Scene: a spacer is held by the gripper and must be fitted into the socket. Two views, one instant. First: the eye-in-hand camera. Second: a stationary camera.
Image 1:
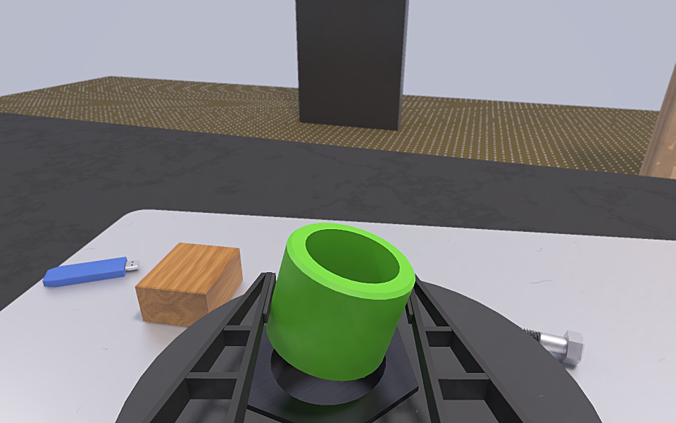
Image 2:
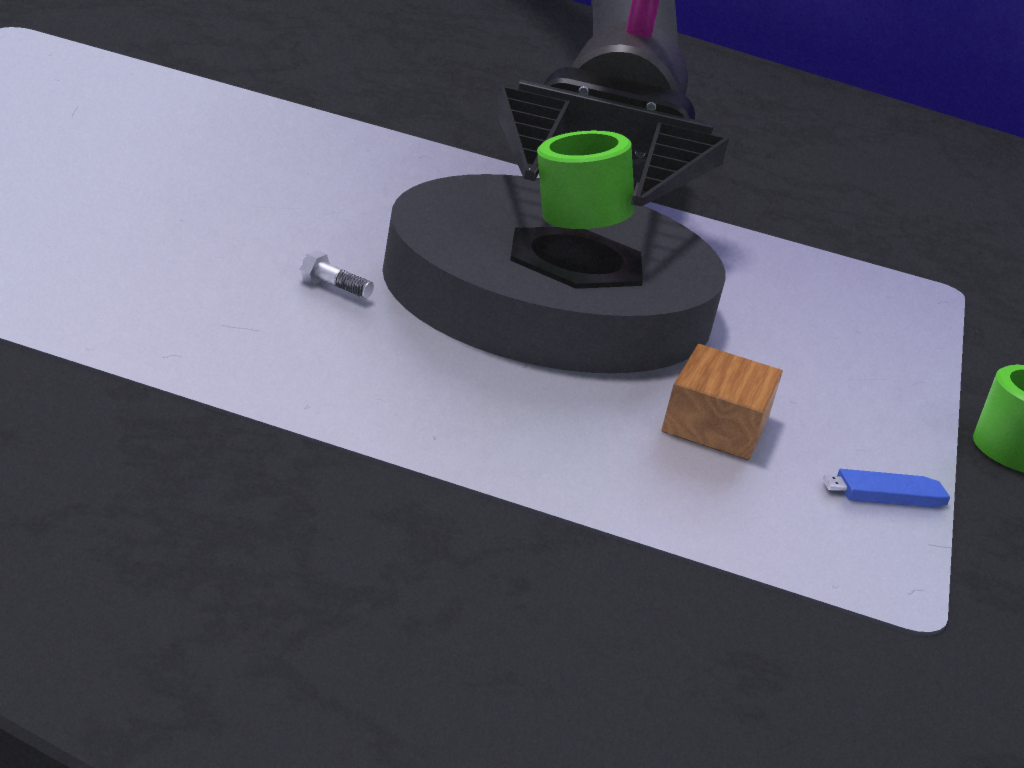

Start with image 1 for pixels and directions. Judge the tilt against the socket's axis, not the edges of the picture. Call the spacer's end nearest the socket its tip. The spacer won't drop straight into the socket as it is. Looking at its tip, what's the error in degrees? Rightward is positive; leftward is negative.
-16°

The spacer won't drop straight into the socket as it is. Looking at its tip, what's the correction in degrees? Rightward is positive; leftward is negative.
+16°

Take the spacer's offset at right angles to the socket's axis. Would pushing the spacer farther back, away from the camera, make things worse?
No

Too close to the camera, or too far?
Too close.

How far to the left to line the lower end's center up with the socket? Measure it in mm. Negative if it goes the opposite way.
-0.6

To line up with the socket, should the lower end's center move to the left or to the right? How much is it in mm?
Right, 0.6 mm
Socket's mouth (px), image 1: (328, 356)
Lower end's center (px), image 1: (326, 332)
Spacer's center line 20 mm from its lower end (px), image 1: (343, 282)
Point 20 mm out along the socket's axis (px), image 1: (328, 312)
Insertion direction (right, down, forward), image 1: [-0.01, 0.90, 0.43]
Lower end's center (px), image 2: (588, 212)
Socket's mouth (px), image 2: (577, 253)
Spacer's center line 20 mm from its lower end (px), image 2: (585, 168)
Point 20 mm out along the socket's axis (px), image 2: (587, 211)
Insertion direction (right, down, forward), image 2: [-0.18, 0.87, 0.46]
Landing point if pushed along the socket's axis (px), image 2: (580, 248)
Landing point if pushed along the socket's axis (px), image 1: (326, 371)

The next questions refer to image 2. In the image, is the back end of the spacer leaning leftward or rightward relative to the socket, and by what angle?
Leftward, 16°

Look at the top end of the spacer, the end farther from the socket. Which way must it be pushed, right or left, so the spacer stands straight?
Right

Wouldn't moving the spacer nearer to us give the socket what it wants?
Yes
